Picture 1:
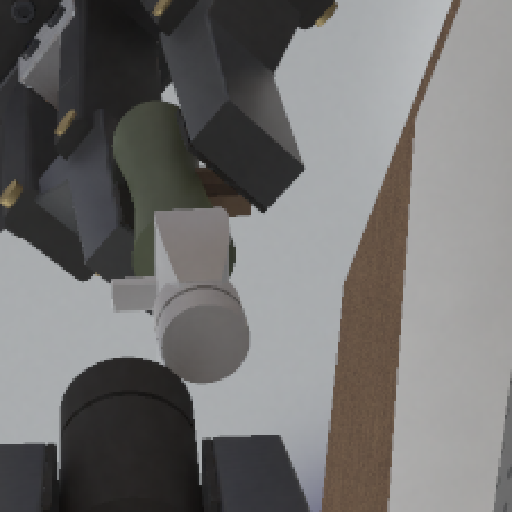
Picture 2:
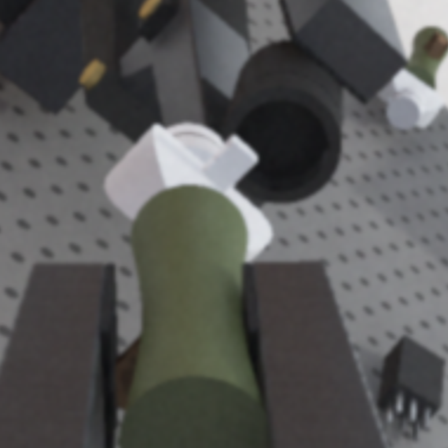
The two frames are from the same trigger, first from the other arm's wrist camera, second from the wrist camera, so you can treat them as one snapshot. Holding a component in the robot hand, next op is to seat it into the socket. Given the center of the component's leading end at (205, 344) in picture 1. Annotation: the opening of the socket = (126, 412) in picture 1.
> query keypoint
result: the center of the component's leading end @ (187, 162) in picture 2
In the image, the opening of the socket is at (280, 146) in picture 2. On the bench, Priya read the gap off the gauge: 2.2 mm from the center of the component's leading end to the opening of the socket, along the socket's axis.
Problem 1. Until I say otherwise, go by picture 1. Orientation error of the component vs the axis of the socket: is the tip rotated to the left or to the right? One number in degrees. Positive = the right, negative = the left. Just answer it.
3
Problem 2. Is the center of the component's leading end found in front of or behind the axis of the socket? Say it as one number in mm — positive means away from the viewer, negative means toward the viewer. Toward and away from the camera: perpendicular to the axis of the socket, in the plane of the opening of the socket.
-6.7
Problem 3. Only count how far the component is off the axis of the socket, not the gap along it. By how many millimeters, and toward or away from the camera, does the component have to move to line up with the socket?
6.7 mm away from the camera.
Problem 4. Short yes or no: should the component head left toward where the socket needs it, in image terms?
Yes
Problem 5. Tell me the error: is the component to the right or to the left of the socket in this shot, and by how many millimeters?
To the right, 9.4 millimeters
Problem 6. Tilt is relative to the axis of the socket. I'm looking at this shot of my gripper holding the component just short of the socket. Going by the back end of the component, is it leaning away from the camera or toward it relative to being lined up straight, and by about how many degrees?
Away from the camera, 7°
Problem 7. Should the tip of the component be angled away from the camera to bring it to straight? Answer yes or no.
yes
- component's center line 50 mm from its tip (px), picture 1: (164, 179)
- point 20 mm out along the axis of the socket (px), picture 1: (122, 314)
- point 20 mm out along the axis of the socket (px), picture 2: (272, 201)
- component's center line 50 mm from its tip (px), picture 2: (193, 359)
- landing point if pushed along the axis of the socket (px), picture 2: (189, 157)
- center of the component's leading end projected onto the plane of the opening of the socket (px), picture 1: (206, 356)
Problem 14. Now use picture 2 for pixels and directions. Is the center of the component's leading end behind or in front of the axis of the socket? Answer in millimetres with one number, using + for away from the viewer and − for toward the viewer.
4.2
